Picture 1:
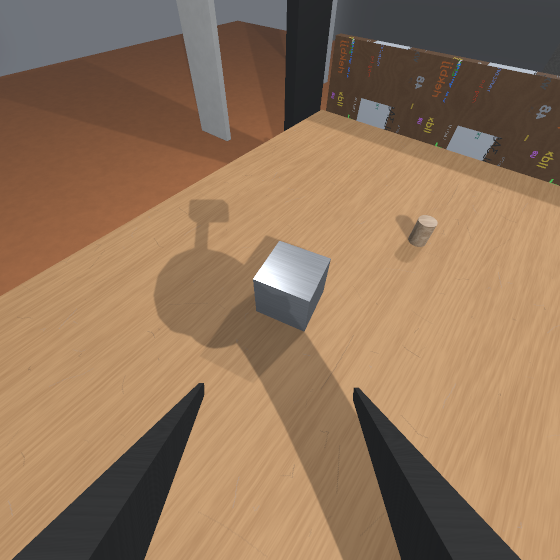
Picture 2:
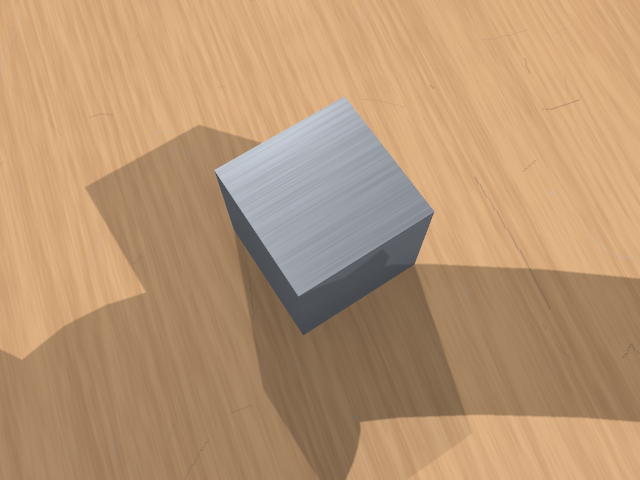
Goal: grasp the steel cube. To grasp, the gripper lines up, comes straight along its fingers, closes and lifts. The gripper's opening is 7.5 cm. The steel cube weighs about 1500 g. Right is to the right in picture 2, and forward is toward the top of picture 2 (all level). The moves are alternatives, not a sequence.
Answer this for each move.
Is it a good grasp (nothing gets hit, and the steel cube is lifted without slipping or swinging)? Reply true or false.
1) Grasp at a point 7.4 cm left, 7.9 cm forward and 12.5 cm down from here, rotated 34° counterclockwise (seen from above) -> false
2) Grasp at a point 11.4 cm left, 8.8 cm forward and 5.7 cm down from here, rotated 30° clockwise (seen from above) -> false
